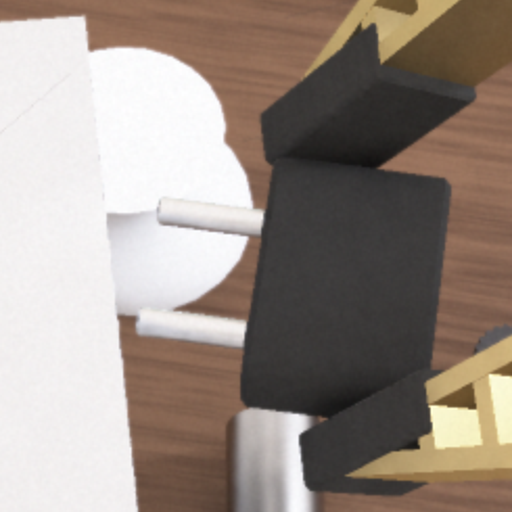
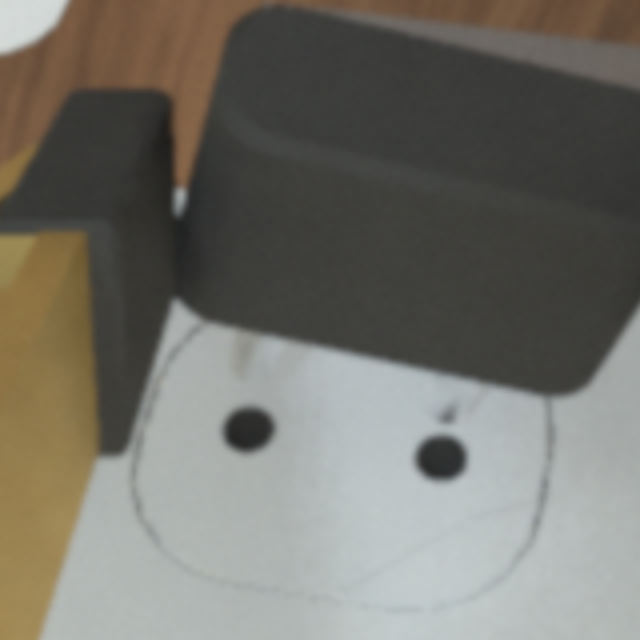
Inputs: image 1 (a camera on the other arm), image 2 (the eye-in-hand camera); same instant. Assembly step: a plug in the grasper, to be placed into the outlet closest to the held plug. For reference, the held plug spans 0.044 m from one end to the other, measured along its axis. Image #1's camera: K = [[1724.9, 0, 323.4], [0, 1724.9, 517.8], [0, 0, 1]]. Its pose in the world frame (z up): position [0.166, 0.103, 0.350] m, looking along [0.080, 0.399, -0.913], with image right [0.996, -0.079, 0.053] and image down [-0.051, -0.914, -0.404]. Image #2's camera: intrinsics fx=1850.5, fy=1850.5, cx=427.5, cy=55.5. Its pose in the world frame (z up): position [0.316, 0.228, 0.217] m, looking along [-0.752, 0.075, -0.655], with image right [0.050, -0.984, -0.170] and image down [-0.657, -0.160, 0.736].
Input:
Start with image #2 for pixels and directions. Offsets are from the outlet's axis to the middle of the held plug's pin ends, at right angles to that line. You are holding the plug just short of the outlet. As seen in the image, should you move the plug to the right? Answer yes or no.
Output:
No

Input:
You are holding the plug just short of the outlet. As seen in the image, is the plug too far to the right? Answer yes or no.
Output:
Yes

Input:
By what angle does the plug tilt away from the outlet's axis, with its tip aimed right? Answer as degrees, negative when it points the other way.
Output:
-15

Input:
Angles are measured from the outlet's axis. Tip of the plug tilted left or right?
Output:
Left

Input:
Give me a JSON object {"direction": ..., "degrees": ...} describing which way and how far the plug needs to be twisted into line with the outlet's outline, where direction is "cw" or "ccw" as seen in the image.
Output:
{"direction": "cw", "degrees": 4}

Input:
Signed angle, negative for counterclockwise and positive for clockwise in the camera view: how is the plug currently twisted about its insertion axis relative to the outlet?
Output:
-4°

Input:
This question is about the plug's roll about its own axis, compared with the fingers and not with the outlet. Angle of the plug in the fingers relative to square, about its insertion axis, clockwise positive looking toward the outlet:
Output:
+6°

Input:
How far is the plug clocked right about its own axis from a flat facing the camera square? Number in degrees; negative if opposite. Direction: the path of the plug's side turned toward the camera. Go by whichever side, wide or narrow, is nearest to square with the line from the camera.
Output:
14

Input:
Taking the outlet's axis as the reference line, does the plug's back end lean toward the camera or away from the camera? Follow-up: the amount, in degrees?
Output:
toward, 4 degrees

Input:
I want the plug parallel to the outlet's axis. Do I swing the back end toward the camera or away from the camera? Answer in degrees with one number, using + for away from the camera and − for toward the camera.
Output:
4

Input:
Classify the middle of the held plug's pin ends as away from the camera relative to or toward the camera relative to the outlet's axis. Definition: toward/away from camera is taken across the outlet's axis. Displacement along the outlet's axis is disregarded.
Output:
away

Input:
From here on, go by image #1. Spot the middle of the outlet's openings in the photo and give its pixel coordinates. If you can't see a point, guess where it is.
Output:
(110, 257)

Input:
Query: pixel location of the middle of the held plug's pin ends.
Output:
(148, 264)

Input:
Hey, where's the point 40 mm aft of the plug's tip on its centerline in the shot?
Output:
(410, 300)

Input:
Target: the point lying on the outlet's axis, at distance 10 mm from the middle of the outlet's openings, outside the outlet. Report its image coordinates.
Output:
(177, 251)

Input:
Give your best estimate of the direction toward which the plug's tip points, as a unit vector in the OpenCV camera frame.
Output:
[-0.99, -0.13, 0.00]

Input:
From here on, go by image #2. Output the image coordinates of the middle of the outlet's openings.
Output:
(344, 443)

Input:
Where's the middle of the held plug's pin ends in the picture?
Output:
(347, 385)

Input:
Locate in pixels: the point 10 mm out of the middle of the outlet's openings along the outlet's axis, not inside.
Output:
(339, 388)

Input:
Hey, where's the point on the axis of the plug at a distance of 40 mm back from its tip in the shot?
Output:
(455, 142)

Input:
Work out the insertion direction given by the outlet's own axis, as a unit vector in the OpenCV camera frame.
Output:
[0.01, 0.67, 0.75]

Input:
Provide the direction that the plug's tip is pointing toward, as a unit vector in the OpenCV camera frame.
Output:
[-0.25, 0.61, 0.75]

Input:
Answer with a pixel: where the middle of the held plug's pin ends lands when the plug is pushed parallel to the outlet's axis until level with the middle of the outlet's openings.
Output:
(350, 415)

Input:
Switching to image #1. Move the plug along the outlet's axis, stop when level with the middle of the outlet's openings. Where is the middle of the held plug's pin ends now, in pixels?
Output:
(111, 268)

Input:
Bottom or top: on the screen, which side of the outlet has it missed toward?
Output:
bottom

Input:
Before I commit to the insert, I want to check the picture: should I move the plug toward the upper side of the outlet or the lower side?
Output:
Move it toward the upper side in the picture.

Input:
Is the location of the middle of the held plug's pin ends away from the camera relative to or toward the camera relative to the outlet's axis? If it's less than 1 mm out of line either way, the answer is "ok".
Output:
away

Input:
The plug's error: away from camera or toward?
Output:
Away from the camera.
